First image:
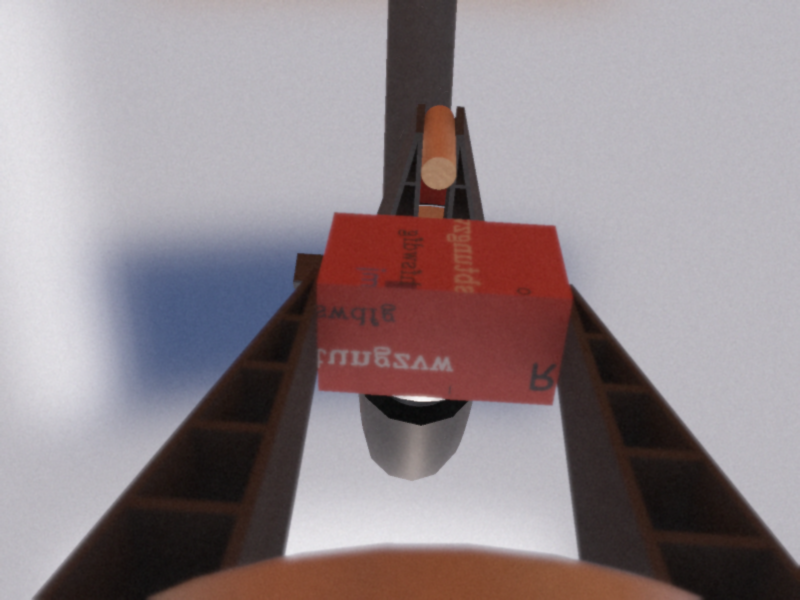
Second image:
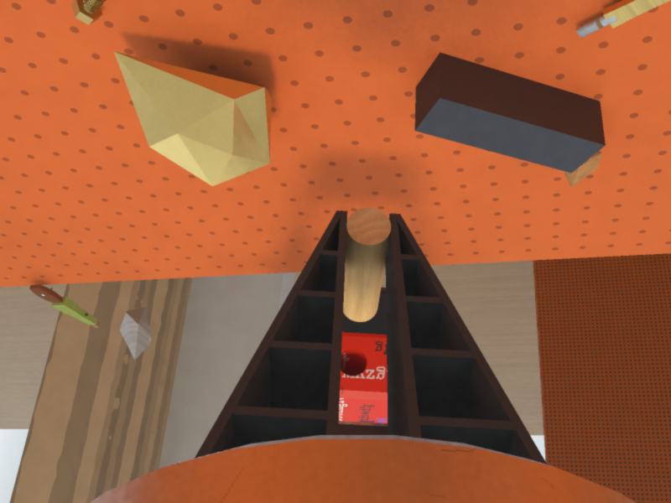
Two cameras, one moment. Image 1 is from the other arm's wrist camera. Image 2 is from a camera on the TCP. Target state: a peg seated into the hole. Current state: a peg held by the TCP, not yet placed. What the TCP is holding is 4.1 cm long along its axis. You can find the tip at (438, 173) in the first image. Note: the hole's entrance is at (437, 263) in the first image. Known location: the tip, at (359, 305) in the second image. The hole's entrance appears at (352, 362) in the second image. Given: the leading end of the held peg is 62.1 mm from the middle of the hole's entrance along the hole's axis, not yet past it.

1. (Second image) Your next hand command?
Move the peg 7.1 mm away from the camera. Then guide it straight in.
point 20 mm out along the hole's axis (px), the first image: (438, 220)
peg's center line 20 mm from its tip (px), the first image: (439, 145)
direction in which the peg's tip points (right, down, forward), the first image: [-0.05, 0.55, -0.84]
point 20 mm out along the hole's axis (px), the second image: (355, 340)
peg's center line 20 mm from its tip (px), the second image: (363, 271)
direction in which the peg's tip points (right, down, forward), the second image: [-0.02, 0.49, 0.87]
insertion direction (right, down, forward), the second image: [-0.02, 0.49, 0.87]
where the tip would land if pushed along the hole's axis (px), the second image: (351, 381)
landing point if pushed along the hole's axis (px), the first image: (436, 291)
